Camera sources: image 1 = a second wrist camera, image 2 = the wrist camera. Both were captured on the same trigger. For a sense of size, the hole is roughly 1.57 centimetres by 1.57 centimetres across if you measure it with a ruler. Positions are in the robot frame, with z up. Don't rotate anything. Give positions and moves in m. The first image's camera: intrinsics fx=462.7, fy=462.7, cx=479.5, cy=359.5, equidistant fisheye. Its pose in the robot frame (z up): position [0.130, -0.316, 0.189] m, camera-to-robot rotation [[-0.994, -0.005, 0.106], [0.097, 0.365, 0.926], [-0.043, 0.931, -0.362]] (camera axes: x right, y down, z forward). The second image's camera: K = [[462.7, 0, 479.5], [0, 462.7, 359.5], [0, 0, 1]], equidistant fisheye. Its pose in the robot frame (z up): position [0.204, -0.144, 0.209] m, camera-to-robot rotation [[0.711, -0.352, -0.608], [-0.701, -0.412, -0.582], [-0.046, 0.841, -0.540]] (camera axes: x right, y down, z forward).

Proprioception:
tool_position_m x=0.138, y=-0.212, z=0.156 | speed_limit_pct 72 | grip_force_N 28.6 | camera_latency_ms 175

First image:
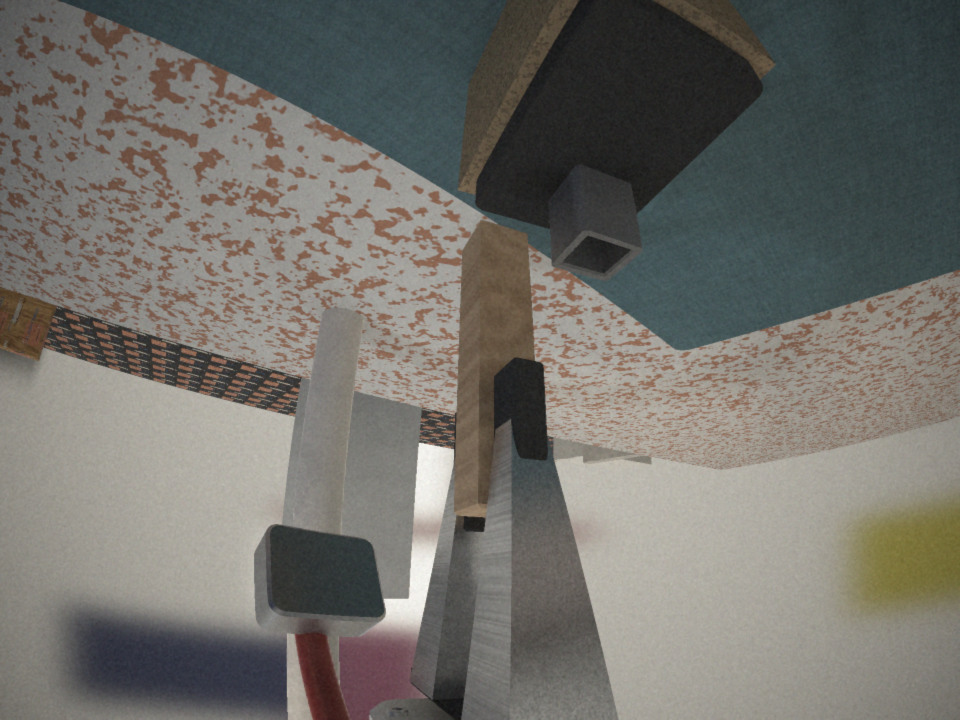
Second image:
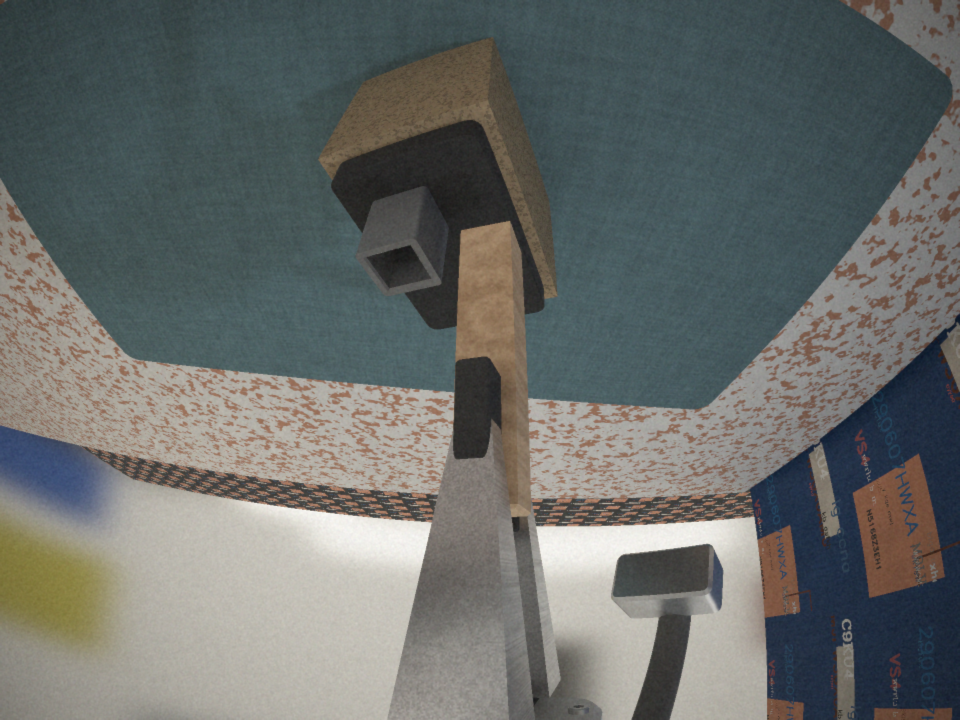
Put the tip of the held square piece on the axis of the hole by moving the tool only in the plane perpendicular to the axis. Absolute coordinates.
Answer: x=0.107, y=-0.202, z=0.156
